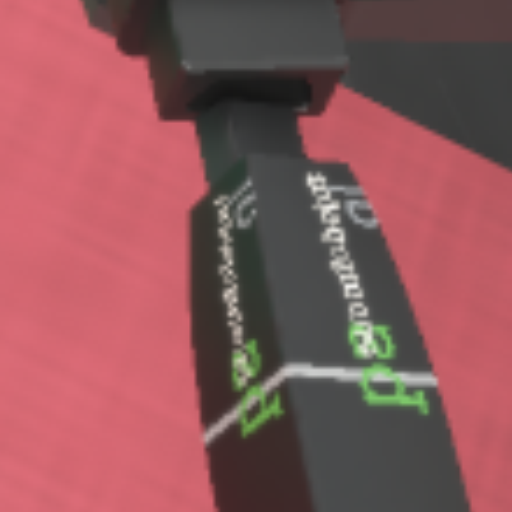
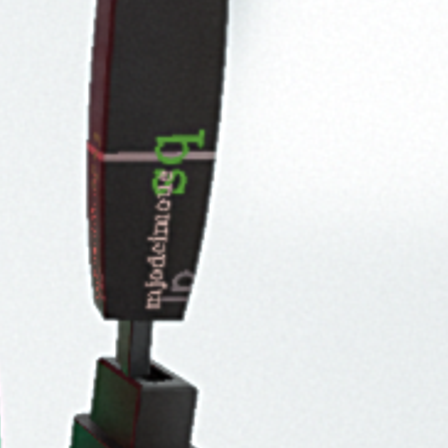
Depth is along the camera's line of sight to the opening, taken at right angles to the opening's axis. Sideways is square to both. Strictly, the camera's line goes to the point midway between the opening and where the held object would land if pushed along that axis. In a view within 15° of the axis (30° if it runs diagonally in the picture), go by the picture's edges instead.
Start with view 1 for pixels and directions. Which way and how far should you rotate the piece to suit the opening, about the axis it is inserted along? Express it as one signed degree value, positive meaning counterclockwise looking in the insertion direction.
+13°
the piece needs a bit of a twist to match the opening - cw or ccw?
ccw
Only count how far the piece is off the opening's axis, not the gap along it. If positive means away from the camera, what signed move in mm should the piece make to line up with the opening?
-1.3 mm
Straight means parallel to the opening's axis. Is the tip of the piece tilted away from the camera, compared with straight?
No
